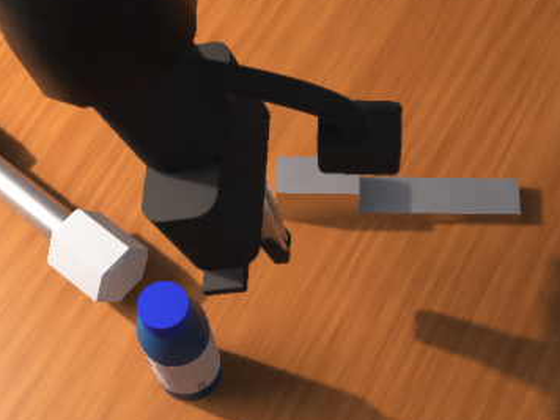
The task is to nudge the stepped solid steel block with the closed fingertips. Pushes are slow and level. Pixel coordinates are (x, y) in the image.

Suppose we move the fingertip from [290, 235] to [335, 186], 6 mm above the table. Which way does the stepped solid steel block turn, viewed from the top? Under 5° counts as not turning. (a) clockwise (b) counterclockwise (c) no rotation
a
